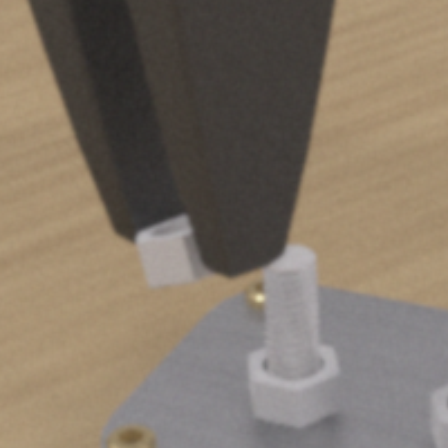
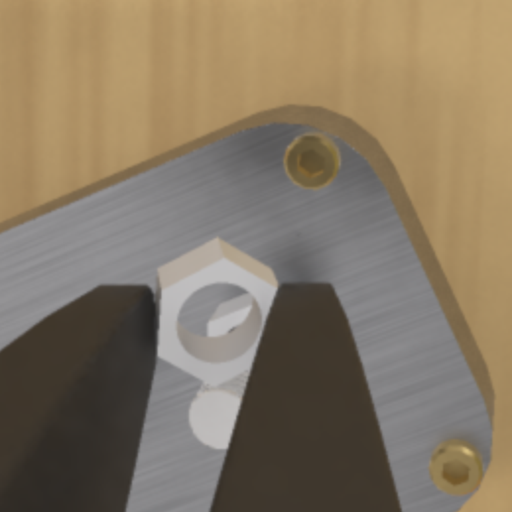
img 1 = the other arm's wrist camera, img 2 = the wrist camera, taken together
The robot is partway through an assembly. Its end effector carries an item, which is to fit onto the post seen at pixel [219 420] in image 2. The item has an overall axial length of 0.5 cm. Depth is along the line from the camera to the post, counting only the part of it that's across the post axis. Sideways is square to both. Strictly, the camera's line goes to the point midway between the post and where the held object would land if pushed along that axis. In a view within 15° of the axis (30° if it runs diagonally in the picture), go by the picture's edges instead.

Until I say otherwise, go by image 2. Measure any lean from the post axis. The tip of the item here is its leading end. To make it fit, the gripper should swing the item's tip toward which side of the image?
Right
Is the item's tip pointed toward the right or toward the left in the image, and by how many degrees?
Toward the left, 18°
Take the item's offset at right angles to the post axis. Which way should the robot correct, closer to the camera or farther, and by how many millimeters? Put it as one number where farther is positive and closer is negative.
+11 mm
